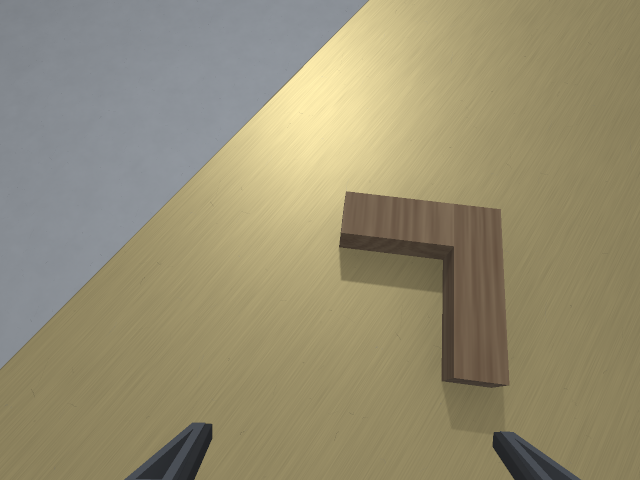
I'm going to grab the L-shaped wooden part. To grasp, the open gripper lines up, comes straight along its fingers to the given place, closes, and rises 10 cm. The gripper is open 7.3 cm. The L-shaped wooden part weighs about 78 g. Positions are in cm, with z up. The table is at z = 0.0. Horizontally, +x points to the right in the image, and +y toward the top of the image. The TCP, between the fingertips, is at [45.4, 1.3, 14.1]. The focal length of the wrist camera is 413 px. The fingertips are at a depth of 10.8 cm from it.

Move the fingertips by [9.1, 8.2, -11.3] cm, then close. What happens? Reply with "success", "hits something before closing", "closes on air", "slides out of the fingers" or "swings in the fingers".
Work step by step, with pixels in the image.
Open fingertips: [423, 270] and [546, 274]
Their height above the table: 2.8 cm
Way in: clear.
Between the pads: nothing. They close 0.3 cm short of it.
Answer: closes on air

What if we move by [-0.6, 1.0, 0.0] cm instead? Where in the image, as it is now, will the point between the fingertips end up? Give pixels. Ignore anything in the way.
[329, 392]

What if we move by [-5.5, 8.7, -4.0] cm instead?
[211, 207]

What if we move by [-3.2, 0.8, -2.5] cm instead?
[247, 404]
